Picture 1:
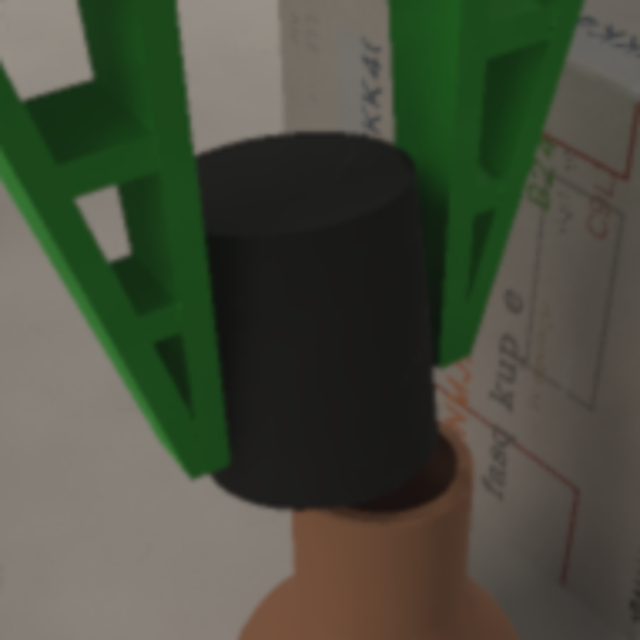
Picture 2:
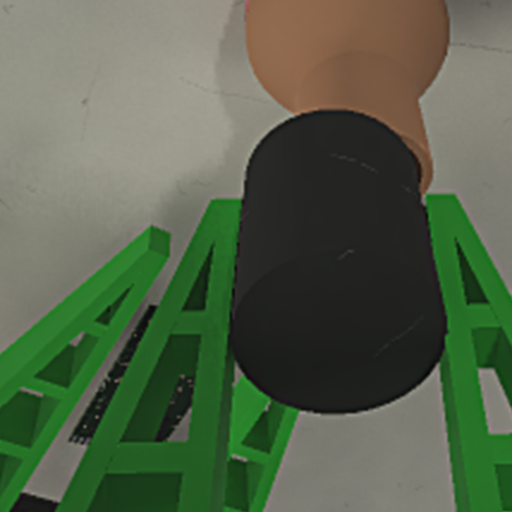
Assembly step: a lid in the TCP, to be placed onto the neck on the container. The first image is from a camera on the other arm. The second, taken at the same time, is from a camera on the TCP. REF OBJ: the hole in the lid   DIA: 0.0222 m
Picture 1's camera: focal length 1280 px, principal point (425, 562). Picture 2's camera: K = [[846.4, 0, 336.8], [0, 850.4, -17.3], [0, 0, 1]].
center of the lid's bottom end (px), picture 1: (322, 443)
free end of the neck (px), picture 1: (382, 461)
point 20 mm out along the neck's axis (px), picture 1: (384, 306)
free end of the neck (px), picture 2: (367, 178)
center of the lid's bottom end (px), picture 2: (330, 181)
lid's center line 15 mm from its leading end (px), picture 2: (334, 251)
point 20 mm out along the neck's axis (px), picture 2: (382, 288)
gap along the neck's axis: 3.1 mm
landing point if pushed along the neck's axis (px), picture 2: (329, 166)
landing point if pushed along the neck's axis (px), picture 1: (322, 465)
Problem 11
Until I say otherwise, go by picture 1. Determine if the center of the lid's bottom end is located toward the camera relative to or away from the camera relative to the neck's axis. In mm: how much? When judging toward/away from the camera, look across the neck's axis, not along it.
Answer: toward, 0.7 mm
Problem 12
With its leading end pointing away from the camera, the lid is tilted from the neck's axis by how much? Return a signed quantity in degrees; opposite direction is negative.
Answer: -7.2
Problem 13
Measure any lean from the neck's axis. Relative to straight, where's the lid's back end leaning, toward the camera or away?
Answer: It's leaning away from the camera.
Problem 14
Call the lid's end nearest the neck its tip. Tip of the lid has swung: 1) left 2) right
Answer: 2
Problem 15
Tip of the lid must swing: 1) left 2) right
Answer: 1
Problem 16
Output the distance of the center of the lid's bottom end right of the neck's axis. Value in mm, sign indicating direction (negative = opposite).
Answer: -6.5
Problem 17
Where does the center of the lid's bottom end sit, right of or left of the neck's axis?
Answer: left
